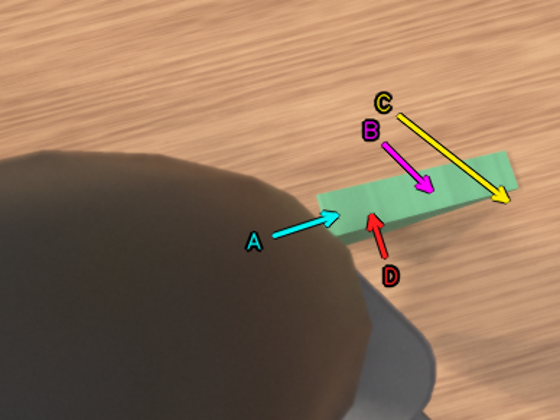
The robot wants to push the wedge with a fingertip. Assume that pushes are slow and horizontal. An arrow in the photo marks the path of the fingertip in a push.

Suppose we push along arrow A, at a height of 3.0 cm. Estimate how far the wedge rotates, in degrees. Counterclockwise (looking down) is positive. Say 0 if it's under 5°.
0
